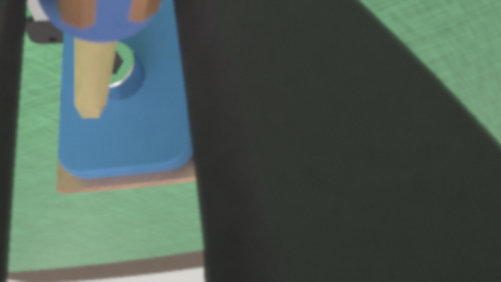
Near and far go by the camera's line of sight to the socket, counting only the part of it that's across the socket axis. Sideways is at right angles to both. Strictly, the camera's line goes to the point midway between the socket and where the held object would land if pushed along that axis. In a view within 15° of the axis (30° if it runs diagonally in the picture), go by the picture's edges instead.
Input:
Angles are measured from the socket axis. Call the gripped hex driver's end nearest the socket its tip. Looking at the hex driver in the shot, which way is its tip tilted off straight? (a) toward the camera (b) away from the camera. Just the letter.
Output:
b
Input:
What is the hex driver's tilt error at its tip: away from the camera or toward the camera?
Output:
The tip is off by 21.1° away from the camera.
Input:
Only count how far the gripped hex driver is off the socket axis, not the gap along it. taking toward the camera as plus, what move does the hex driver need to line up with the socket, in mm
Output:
-18 mm
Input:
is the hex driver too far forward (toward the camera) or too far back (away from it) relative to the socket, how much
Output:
too far forward, 18 mm
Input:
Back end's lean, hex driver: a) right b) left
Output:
a
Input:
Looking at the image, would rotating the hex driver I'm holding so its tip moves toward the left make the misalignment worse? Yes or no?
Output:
Yes
